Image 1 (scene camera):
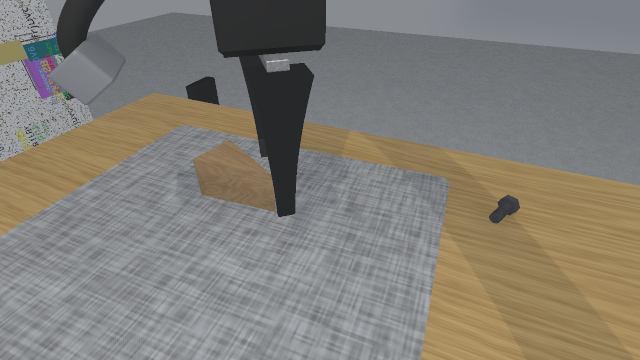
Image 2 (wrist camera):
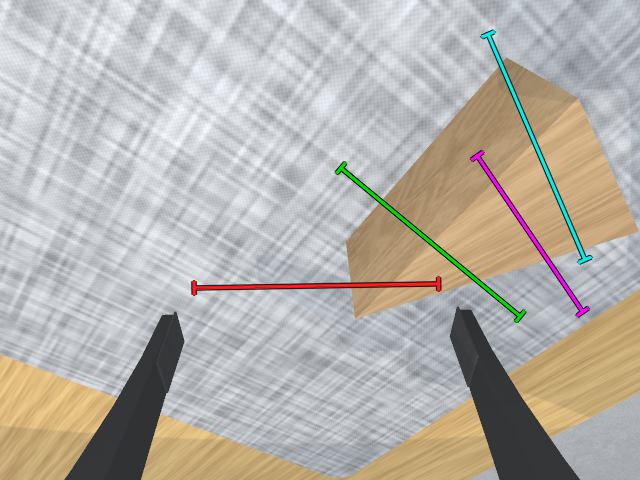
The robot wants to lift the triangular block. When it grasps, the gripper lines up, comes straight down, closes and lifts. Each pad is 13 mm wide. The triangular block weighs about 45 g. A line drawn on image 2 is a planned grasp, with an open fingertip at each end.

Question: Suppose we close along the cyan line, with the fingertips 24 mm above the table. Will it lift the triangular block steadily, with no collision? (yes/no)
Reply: yes
